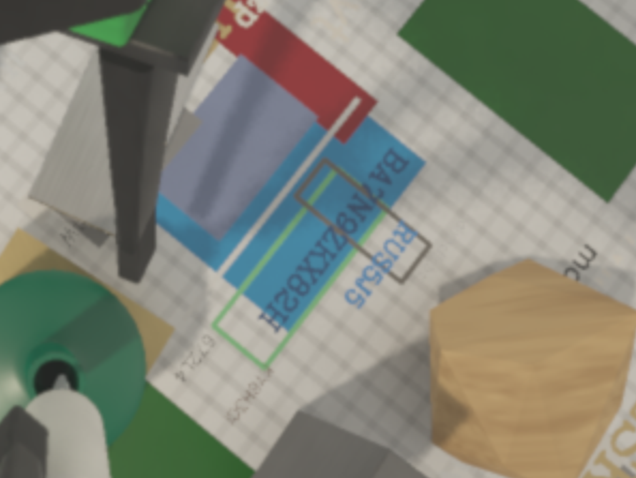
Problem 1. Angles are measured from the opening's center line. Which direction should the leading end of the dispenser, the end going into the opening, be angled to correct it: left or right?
left
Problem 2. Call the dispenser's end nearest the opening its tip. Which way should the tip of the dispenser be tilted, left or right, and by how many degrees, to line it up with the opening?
Left, 2 degrees
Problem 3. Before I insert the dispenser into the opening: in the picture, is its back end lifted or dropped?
Dropped
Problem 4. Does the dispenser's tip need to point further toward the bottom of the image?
Yes
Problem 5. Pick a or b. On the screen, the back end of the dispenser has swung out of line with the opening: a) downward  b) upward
a
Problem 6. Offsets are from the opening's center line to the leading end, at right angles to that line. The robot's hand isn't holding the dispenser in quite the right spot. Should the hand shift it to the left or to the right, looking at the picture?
It should shift it to the left.
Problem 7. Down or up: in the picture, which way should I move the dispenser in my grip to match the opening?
down
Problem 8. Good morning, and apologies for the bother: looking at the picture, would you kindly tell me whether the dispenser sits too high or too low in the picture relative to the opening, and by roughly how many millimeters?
Too high, by 1.3 mm
